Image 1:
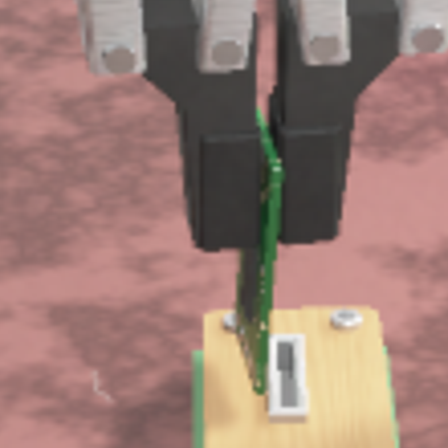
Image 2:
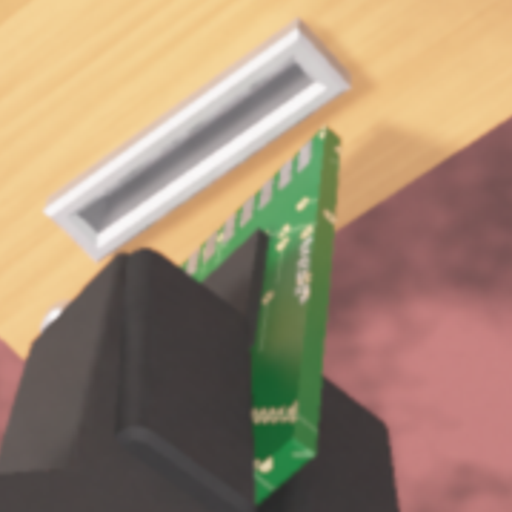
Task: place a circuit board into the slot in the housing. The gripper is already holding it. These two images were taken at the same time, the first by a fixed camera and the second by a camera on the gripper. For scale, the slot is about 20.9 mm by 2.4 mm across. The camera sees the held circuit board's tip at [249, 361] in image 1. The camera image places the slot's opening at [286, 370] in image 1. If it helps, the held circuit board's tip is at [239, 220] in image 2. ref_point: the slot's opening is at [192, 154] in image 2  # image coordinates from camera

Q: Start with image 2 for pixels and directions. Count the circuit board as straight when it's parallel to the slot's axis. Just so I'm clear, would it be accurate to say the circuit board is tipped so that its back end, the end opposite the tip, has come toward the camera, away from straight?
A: Yes

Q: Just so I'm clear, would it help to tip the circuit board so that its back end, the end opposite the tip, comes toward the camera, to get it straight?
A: No

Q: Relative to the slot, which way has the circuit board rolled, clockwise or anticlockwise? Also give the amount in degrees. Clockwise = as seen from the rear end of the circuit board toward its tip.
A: 8° anticlockwise

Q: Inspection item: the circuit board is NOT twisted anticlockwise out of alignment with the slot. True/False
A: False

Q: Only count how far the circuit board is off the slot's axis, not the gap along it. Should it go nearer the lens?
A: Yes

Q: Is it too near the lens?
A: No
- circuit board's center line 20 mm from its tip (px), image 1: [257, 248]
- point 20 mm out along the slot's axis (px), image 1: [285, 255]
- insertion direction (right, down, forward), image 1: [-0.05, 0.90, 0.43]
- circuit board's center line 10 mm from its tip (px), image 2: [227, 291]
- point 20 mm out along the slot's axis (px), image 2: [165, 317]
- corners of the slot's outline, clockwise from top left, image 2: [75, 217], [293, 62], [315, 86], [97, 239]
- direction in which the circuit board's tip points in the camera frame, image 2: [0.09, -0.50, 0.86]
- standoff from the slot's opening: 1.7 mm
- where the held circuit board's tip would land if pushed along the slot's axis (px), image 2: [241, 207]
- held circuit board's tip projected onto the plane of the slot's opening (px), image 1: [249, 371]

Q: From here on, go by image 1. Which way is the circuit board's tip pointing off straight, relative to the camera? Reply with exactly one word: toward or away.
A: away

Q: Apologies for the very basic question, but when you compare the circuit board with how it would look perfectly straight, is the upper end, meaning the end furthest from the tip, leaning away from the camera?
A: No

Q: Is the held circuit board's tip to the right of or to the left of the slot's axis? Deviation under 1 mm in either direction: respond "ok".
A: left

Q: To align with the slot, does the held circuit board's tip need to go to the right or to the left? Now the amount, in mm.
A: 5.6 mm right
